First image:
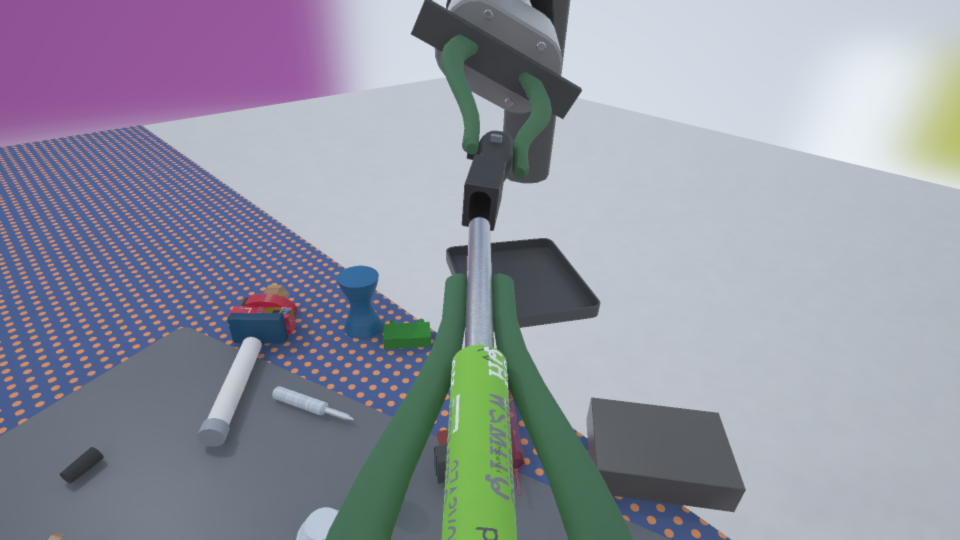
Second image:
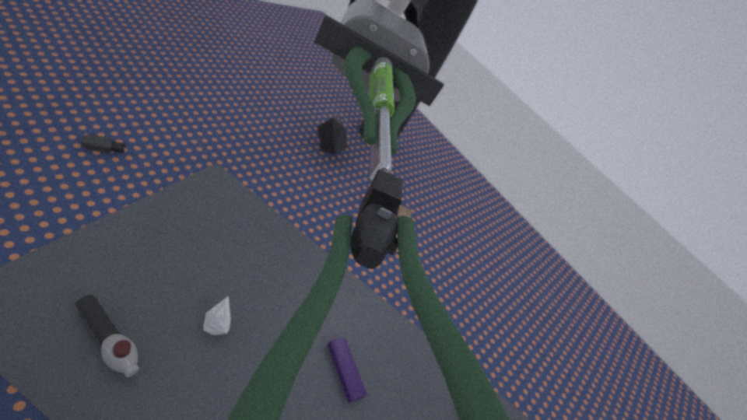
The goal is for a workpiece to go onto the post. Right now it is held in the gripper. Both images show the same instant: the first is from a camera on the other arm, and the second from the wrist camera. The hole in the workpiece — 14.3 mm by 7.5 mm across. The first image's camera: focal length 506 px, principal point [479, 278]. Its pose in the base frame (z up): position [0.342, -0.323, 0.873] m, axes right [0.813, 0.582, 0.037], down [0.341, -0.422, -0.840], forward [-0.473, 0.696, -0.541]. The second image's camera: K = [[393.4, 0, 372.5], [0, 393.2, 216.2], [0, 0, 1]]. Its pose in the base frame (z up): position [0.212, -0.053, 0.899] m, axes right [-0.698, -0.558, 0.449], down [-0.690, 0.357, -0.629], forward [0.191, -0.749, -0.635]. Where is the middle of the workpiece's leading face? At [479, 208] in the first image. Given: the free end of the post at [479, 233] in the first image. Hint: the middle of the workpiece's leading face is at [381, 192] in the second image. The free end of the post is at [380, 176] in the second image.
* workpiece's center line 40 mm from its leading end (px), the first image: [496, 151]
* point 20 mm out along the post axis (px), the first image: [479, 204]
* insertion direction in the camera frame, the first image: [0.00, 0.59, -0.80]
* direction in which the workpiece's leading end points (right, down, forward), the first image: [-0.17, 0.68, -0.71]
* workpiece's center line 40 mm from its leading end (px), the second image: [372, 242]
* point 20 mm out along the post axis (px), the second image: [380, 202]
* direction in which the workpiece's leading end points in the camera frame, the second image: [0.10, -0.49, 0.87]
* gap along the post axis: 14 mm
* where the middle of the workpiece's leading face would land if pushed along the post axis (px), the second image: [381, 173]
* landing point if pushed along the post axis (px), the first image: [479, 229]
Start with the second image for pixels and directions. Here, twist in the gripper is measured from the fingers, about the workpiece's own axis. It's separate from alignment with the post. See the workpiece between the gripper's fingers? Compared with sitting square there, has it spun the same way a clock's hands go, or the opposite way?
It has spun the same way as a clock's hands, by 23°.
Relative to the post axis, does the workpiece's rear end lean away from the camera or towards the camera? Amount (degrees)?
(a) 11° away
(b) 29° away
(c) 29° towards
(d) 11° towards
d
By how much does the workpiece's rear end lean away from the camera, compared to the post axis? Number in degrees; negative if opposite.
-11
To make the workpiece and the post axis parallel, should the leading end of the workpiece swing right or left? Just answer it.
left
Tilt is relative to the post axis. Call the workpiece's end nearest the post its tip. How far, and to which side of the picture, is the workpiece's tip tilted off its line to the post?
5° to the right
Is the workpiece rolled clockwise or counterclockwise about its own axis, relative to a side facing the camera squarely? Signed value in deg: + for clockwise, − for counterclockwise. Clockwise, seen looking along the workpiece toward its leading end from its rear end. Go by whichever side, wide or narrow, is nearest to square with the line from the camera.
15
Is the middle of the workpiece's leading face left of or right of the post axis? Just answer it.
right
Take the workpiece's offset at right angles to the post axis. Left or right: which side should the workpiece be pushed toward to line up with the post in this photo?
left
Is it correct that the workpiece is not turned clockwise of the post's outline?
Yes
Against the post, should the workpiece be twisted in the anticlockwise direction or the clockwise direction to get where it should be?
clockwise
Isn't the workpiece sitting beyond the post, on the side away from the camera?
No
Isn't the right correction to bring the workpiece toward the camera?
No
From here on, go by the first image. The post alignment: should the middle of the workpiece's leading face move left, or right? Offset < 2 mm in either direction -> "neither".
neither
